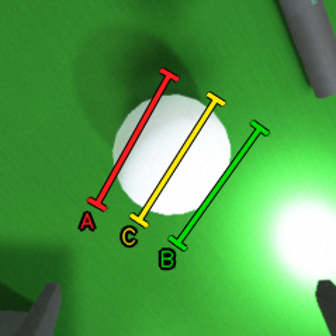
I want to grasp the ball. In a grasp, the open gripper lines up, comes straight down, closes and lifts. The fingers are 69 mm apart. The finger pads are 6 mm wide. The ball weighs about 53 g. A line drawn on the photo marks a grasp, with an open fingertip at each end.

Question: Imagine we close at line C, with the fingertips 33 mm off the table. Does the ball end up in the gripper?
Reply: Yes
